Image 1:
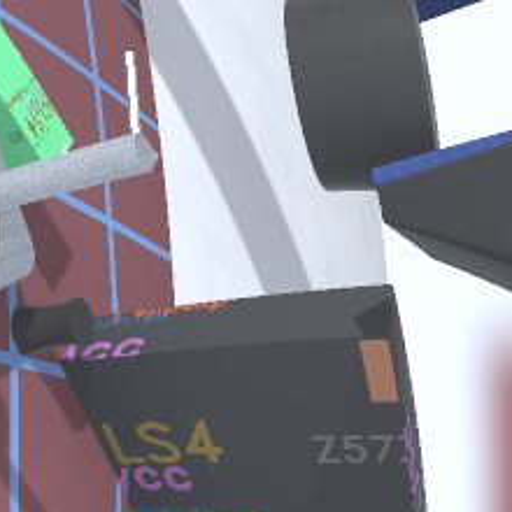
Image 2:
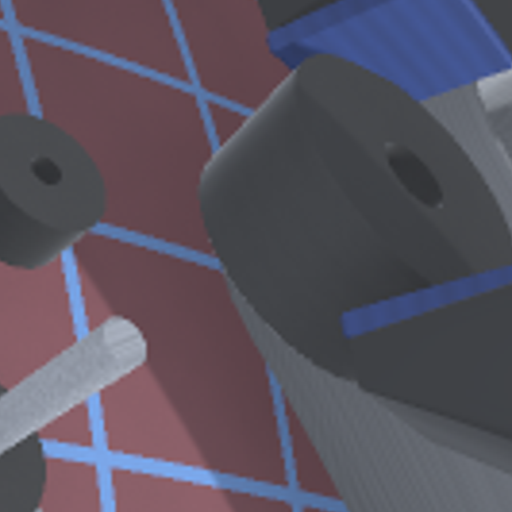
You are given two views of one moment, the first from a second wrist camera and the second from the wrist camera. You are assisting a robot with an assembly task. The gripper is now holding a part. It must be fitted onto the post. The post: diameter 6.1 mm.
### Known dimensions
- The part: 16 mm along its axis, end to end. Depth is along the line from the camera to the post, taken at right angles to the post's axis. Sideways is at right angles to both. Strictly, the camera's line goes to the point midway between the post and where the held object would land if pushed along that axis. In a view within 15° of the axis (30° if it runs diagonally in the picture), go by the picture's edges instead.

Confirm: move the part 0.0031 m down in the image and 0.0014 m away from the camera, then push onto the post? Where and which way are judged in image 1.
Not yet. Swing the part's back end 7° up in the image, pivoting on its leading end. Then make that move, and slide it straight on.
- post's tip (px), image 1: (144, 151)
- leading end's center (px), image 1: (312, 91)
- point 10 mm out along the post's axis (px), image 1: (205, 137)
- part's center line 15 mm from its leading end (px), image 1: (423, 86)
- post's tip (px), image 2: (125, 341)
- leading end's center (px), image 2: (310, 262)
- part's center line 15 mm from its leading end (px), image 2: (409, 180)
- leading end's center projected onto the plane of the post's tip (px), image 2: (146, 362)
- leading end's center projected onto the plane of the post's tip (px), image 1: (134, 132)
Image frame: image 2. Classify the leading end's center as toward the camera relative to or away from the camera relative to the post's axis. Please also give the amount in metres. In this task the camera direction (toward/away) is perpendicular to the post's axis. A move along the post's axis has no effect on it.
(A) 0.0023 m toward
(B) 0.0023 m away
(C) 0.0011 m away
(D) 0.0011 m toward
C
